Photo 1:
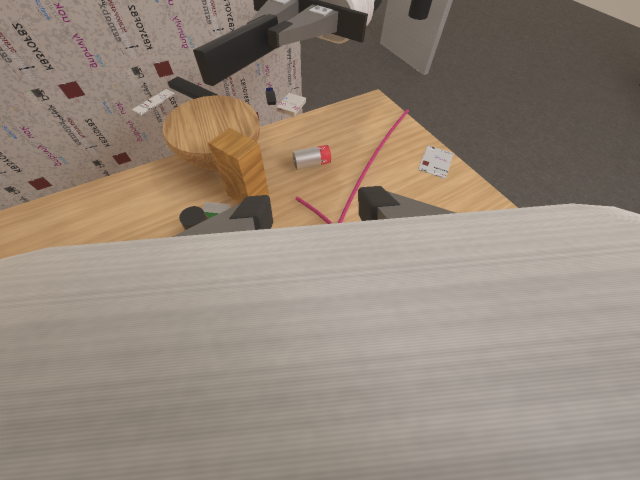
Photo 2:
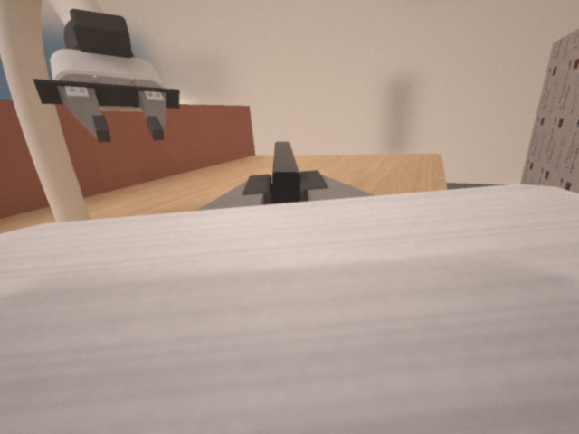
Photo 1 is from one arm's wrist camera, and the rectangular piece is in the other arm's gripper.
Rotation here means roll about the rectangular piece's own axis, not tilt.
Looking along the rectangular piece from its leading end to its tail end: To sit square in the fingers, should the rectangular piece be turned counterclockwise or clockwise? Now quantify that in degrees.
clockwise, 5°
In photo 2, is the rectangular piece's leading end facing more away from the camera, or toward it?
away
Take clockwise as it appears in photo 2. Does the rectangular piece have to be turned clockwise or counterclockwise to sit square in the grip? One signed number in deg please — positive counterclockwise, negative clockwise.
5
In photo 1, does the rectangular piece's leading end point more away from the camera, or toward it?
toward
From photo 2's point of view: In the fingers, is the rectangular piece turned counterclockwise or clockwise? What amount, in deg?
clockwise, 5°
